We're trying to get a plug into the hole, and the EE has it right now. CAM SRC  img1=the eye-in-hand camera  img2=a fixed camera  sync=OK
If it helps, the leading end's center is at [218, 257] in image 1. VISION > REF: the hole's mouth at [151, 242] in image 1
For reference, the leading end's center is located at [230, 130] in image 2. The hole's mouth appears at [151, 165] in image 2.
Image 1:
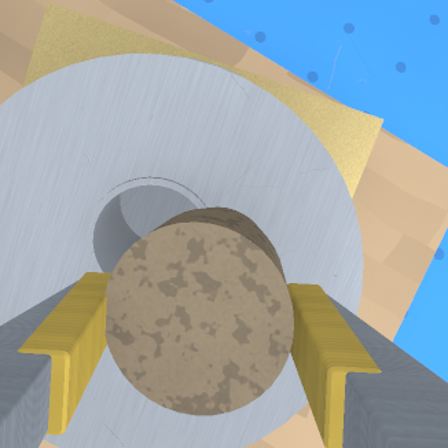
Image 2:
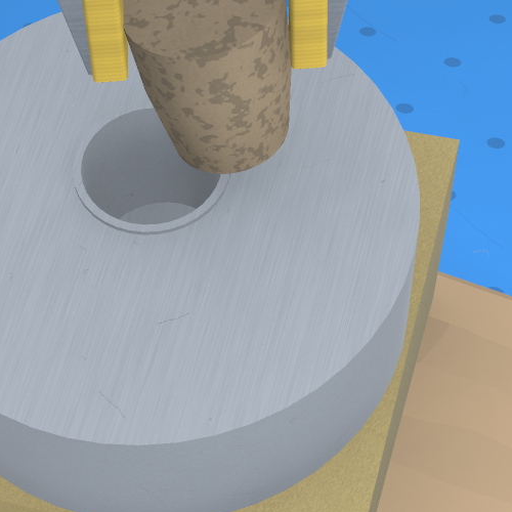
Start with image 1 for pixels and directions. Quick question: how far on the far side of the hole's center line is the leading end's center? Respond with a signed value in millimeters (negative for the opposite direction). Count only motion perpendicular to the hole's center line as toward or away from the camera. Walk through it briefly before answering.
Image 1: leading end at [218, 257], hole at [151, 242]
Image 2: leading end at [230, 130], hole at [151, 165]
Let g be the gap along the axis, d the offset away from image 1's camera, and s the offset to the right in image 1
s ≈ 18.6 mm
In image 1 it looks -1.7 mm out along the axis: 0.38 g + 0.91 d - 0.16 s = -1.7
In image 2 it looks 5.4 mm out along the axis: 0.58 g - 0.8 d - 0.16 s = 5.4
Solving: g = 10.4 mm, d = -2.9 mm
Answer: -2.9
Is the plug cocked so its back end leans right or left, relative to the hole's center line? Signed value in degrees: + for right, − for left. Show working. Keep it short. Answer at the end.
Leading end at [218, 257]
30 mm back along its center line: [203, 298]
If it were straight, that would be at [220, 318]
The difference has a component of 19.8 px left
At about 5.04 px/mm, that's 19.8 / 5.04 = 3.9 mm
Its back end leans asin(3.9 / 30) = 7° that way, so its leading end points right
Answer: -7
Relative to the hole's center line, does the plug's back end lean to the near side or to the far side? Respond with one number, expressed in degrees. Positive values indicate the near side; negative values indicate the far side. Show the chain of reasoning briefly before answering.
If it were straight, the plug would be seen about 23° from end-on
It's seen about 16° from end-on
Its back end leans 23 - 16 = 7° to the near side, so its leading end points to the far side
Answer: +7
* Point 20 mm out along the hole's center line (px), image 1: [140, 272]
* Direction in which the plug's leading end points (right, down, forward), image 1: [0.13, 0.00, 0.99]
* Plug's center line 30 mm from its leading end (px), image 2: [209, 33]
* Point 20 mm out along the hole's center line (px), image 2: [144, 113]
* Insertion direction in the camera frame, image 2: [0.14, 0.47, 0.87]
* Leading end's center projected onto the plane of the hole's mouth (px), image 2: [232, 156]
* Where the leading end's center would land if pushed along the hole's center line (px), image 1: [218, 242]
